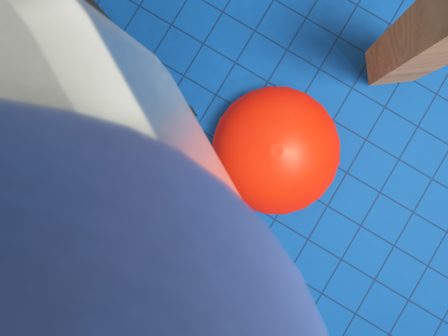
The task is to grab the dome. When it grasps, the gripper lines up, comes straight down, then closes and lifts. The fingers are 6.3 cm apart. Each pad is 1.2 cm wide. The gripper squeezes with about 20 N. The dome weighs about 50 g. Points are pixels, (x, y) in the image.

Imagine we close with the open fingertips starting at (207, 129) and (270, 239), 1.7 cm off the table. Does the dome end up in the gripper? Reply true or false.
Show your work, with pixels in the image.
Way in: clear.
The fingers overlap it by 1.1 cm from their tips.
They meet a corner or a slope.
That's too steep for friction to hold.
Answer: false
